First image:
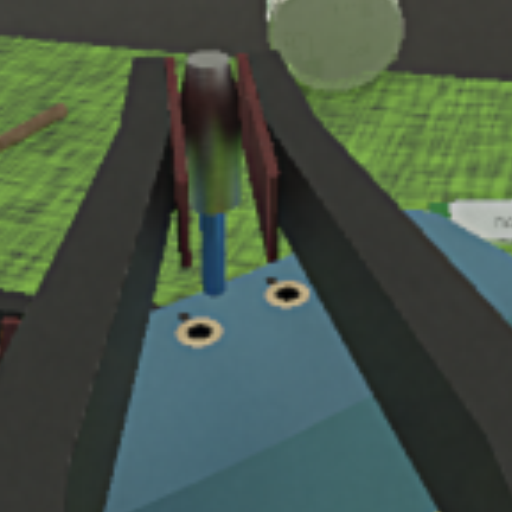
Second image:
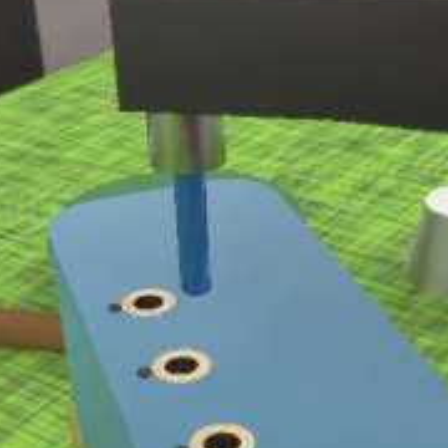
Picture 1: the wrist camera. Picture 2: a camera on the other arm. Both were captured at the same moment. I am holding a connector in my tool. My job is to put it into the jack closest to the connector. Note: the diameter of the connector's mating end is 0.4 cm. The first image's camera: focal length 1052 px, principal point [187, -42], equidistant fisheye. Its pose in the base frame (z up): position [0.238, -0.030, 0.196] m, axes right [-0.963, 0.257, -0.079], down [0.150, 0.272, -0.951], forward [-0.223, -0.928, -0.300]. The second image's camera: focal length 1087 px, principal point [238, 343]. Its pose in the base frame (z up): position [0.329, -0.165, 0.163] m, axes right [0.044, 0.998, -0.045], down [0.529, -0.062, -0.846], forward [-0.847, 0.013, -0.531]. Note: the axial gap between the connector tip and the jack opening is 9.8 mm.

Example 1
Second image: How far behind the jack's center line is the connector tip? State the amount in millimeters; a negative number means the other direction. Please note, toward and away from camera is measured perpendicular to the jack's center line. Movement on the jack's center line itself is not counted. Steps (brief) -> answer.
The second image: tip at [196, 291], jack at [181, 365]
The first image: tip at [214, 291], jack at [199, 332]
Let g be the gap along the axis, d the offset away from the second image's camera, and s the offset to the right in the second image
s ≈ 2.7 mm
In the second image it looks 9.5 mm out along the axis: 0.84 g + 0.55 d - 0.01 s = 9.5
In the first image it looks 3.0 mm across the axis (right is positive): 0.97 d + 0.25 s = 3.0
Solving: g = 9.8 mm, d = 2.4 mm
So: 2.4
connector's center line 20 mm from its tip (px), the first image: [211, 187]
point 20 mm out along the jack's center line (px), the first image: [190, 235]
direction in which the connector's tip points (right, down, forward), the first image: [0.03, 0.95, 0.30]
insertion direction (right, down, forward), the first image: [0.08, 0.95, 0.30]
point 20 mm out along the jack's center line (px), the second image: [169, 231]
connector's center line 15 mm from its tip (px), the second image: [189, 183]
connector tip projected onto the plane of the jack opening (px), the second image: [201, 354]
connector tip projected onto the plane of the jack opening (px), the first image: [218, 337]

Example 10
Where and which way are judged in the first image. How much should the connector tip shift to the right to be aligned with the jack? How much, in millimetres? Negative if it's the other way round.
-3.1

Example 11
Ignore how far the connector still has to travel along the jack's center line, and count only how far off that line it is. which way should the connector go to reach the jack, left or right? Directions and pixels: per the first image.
left
